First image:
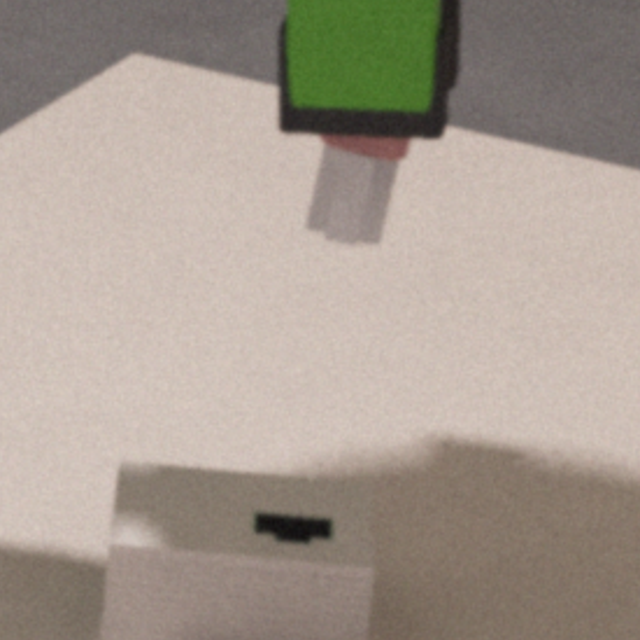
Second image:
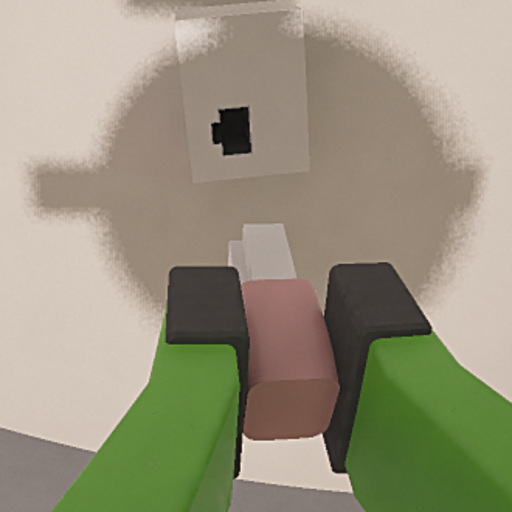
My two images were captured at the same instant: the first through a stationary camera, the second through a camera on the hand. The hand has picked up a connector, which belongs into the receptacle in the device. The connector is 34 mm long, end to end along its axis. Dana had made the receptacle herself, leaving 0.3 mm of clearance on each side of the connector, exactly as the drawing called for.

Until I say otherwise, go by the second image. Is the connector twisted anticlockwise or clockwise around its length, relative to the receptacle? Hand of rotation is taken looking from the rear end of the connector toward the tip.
clockwise
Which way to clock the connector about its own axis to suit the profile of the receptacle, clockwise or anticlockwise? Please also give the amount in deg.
anticlockwise, 6.2 degrees
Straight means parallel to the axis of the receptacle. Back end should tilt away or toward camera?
toward
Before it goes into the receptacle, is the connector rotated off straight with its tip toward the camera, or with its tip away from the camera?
It's rotated with its tip toward the camera.
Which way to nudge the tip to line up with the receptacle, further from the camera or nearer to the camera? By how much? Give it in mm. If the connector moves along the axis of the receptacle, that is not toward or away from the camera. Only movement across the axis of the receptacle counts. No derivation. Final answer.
nearer, 3.1 mm
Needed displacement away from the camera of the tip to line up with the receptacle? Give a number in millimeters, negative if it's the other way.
-3.1
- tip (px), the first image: (344, 231)
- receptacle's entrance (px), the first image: (293, 526)
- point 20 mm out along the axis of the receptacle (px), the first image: (304, 413)
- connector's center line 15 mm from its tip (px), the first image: (364, 141)
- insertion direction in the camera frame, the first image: [-0.04, 0.92, 0.40]
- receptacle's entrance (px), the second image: (235, 131)
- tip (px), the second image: (260, 250)
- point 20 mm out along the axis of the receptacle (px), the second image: (243, 162)
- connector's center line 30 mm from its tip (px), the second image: (285, 387)
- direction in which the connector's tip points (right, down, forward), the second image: [-0.02, -0.50, 0.87]
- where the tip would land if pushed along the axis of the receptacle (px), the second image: (235, 143)
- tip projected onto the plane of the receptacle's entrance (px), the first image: (313, 528)
